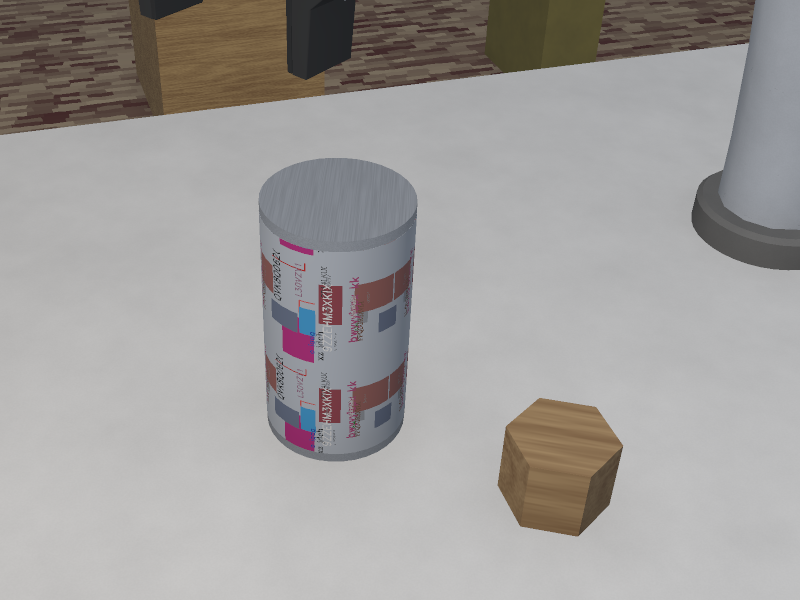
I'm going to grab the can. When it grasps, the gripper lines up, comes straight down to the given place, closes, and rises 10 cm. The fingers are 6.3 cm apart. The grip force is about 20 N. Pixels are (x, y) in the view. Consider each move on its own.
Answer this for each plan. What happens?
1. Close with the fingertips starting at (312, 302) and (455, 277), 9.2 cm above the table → A finger hits the can on the way in.
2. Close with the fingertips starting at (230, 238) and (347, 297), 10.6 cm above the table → A finger catches its edge, and pushes it aside.
